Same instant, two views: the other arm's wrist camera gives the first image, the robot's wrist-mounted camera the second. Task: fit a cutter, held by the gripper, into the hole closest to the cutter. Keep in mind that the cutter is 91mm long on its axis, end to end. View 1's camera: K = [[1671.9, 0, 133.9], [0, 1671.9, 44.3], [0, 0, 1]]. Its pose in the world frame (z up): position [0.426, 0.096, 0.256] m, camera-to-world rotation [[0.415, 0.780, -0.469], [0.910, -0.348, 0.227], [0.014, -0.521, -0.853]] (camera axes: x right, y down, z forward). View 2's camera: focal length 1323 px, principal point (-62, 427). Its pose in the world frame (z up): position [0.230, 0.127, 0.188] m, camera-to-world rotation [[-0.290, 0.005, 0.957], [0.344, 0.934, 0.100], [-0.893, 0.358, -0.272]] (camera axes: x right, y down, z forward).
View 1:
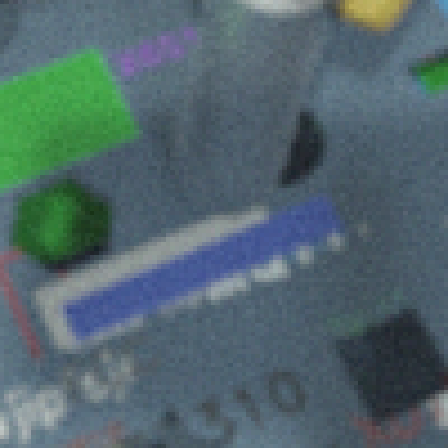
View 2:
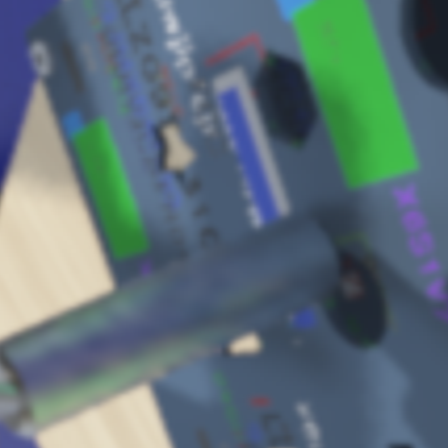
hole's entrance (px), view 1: (269, 139)
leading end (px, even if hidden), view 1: (225, 173)
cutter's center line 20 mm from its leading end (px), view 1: (249, 76)
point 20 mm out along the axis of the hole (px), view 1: (286, 39)
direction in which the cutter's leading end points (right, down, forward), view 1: [-0.07, 0.52, 0.85]
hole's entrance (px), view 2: (351, 300)
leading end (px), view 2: (315, 253)
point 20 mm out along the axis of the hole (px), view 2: (201, 361)
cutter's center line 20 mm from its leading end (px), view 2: (166, 320)
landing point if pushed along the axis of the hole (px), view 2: (322, 250)
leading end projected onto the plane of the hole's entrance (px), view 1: (224, 178)

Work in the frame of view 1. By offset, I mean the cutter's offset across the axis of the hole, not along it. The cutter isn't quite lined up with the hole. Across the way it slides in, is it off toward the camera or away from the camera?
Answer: toward

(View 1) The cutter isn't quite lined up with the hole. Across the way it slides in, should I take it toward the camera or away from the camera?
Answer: away

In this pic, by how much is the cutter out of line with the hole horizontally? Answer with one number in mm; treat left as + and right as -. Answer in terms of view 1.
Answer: +4.0 mm

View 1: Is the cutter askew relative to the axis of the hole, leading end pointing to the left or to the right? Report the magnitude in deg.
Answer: 3 deg left

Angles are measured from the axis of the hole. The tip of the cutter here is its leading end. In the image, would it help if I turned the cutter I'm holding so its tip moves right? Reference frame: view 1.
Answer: Yes
